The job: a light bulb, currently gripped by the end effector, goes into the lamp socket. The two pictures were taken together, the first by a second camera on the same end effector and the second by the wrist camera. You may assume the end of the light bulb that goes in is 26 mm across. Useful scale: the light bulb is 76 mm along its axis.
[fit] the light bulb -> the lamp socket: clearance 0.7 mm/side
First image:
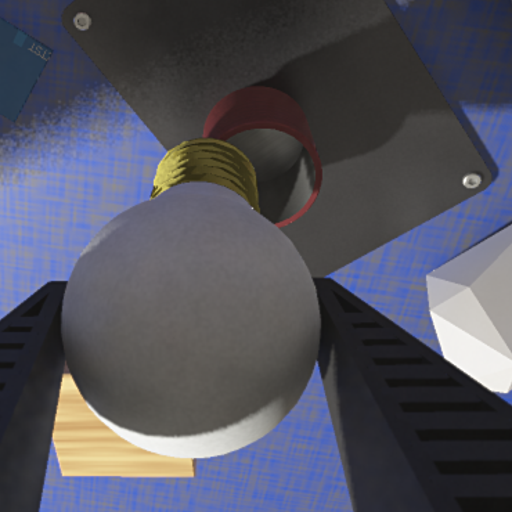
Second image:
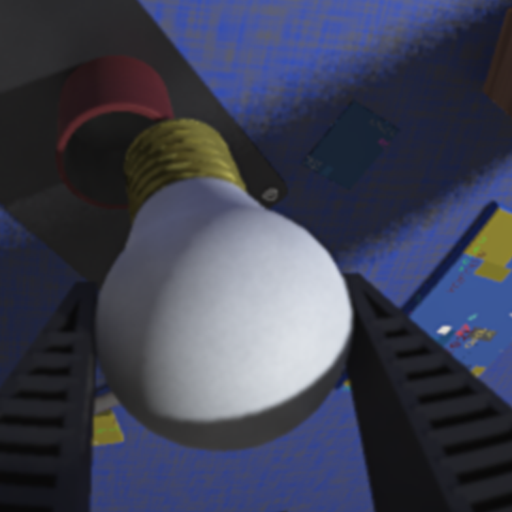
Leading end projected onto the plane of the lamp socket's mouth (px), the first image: x=206, y=178
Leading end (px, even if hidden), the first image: x=206, y=182
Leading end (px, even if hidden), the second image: x=175, y=161
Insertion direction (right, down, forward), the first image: [0.09, -0.46, 0.89]
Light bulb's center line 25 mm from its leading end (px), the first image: x=200, y=233

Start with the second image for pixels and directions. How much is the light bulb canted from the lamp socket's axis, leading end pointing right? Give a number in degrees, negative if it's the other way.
-1
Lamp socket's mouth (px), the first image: x=260, y=179
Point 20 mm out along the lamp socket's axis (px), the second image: x=124, y=209
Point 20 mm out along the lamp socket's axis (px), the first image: x=264, y=218
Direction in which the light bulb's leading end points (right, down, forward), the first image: [0.11, -0.46, 0.88]
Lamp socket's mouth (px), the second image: x=119, y=160
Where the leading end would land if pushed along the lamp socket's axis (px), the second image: x=174, y=156
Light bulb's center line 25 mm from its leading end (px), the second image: x=194, y=226
